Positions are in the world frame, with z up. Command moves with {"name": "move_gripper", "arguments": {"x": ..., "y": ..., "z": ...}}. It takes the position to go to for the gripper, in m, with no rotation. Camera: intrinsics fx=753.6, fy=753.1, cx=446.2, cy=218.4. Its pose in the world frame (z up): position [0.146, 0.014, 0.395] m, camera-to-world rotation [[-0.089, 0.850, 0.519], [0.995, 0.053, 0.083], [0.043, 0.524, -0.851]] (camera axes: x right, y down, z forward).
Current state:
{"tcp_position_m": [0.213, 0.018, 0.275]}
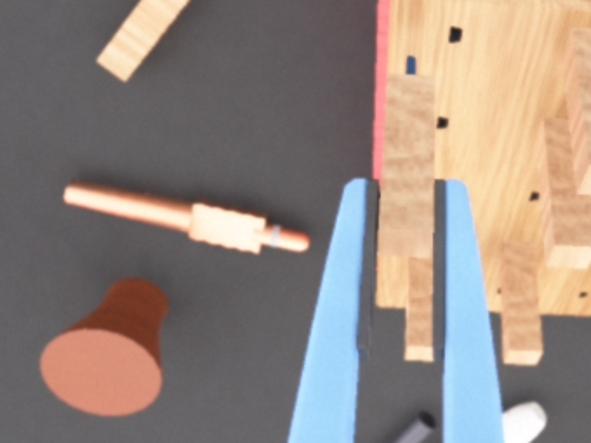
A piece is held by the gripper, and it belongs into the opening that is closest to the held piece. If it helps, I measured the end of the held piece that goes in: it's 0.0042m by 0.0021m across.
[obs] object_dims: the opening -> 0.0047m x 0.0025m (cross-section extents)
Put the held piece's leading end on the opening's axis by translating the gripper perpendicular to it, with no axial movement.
{"name": "move_gripper", "arguments": {"x": 0.211, "y": 0.027, "z": 0.276}}
